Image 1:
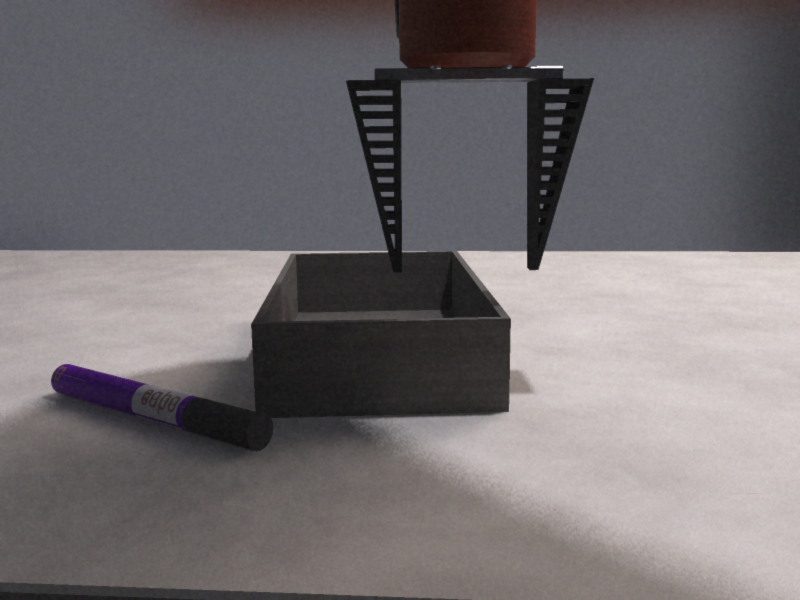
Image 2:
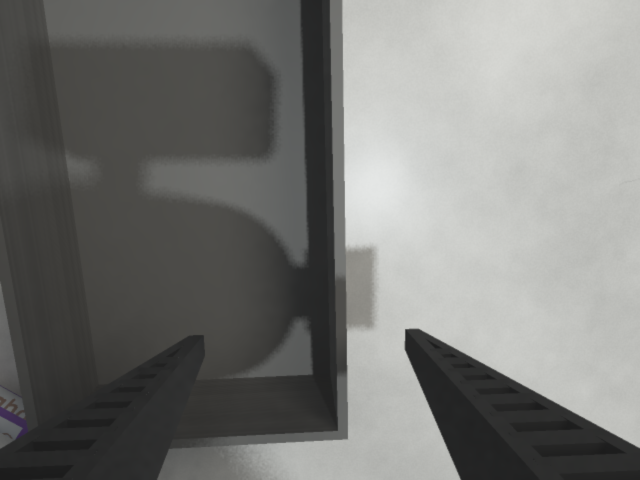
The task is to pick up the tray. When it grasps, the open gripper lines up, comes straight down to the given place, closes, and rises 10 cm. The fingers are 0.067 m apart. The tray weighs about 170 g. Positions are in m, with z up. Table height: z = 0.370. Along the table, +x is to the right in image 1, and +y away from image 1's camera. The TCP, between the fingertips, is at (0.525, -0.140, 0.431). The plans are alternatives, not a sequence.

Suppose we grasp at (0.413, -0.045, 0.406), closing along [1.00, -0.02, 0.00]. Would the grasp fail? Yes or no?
No

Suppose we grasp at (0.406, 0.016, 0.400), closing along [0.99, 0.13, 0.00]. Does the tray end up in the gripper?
No

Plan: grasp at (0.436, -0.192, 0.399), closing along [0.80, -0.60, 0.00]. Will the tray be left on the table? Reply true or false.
true

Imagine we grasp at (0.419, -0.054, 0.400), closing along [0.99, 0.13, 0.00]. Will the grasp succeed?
Yes.

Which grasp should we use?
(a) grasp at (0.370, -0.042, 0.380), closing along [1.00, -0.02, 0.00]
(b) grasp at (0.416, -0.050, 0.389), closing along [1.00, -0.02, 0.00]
(b)
